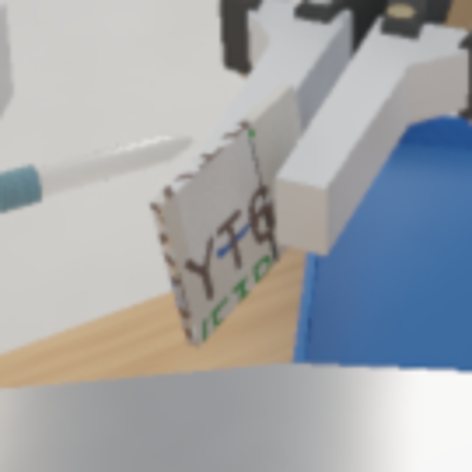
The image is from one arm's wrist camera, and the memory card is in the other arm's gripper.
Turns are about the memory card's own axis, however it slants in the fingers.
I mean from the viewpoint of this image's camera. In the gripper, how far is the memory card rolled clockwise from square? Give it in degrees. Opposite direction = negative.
-9
